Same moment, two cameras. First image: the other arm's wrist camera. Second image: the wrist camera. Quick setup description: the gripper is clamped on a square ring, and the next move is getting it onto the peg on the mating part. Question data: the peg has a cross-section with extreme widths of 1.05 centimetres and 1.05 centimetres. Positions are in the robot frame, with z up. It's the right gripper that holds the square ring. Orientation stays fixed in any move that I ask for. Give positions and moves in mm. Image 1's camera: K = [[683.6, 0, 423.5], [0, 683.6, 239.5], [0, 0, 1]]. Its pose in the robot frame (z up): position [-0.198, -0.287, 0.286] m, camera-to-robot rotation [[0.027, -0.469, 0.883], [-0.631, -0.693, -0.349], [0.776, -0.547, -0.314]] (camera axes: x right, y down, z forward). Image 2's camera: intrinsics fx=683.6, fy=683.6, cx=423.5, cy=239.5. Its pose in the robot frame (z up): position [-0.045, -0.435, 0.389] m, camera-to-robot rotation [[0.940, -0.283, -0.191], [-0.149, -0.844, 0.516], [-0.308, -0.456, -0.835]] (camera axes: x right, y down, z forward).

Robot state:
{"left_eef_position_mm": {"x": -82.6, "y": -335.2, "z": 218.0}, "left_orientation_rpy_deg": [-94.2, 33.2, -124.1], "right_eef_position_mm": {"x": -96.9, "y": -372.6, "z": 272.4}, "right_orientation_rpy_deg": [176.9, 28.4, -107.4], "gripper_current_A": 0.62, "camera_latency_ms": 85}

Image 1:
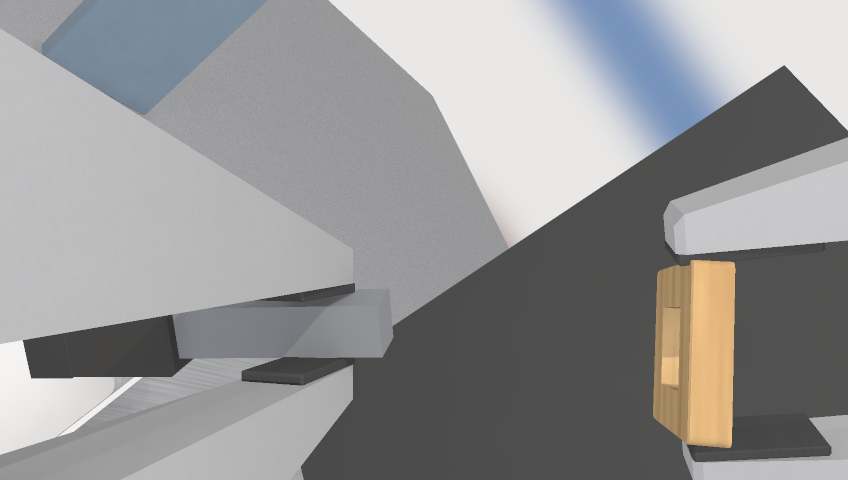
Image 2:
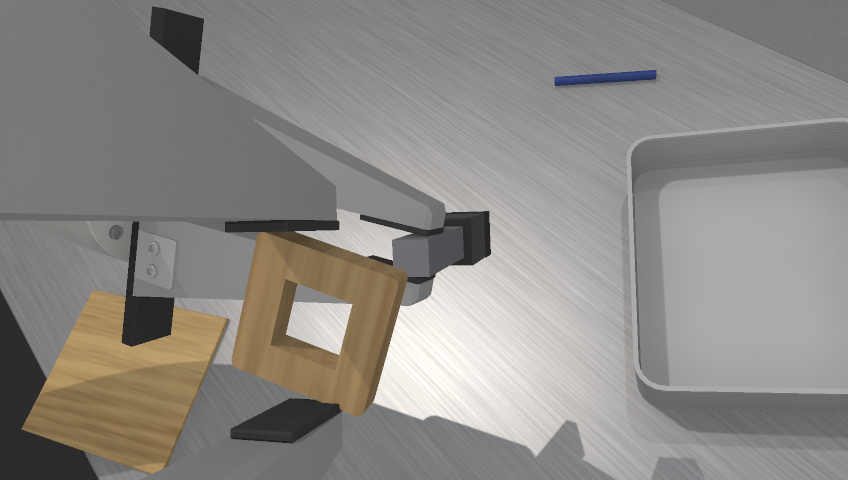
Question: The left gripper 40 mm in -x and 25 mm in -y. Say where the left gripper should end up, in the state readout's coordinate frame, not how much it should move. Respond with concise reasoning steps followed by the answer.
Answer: Now at {"x": -82.6, "y": -335.2, "z": 218.0}
Move by {"x": -40.0, "y": -25.0, "z": 0.0}
x: -82.6 - 40.0 = -122.6
y: -335.2 - 25.0 = -360.2
z: 218.0 + 0.0 = 218.0
=> {"x": -122.6, "y": -360.2, "z": 218.0}
